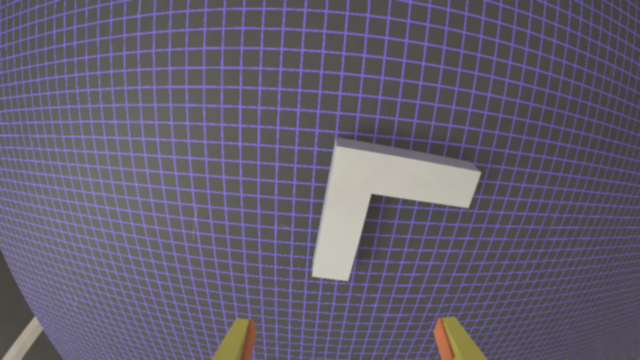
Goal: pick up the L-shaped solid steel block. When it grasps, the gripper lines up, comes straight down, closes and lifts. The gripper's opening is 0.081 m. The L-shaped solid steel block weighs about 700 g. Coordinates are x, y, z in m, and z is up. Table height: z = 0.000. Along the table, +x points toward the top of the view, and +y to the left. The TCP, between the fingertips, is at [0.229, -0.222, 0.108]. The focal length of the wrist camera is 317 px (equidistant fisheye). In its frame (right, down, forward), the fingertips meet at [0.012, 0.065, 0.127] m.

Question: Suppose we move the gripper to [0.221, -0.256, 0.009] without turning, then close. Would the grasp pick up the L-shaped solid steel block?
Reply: No

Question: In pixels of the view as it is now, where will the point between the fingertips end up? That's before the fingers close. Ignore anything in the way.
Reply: [388, 226]

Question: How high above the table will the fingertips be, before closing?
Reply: 0.009 m
